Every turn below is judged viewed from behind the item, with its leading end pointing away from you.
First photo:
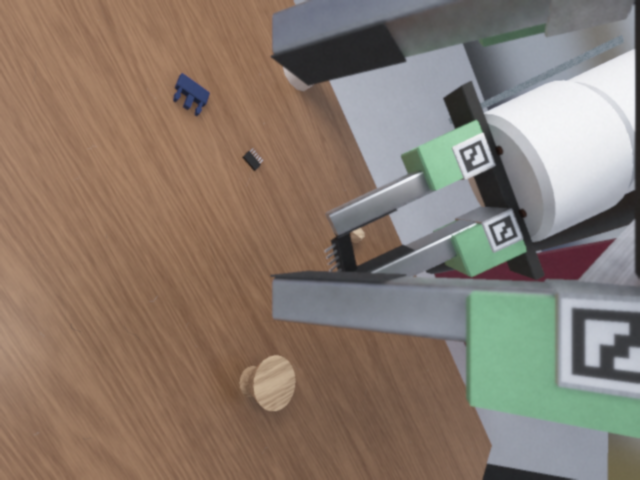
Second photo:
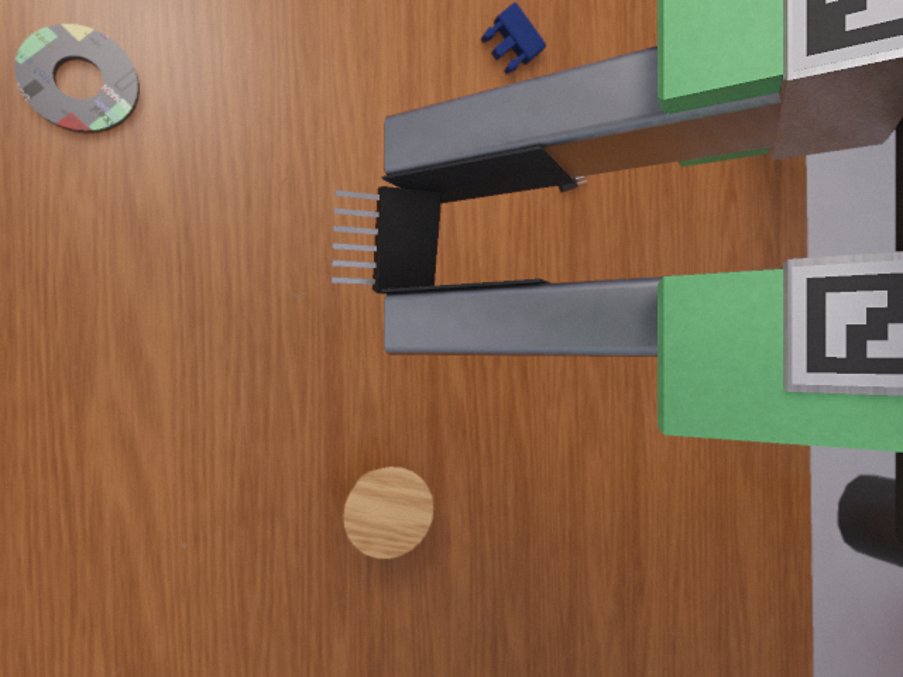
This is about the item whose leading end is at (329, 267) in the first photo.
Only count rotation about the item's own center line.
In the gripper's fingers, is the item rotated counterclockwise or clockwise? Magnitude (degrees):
Counterclockwise, 14.3 degrees
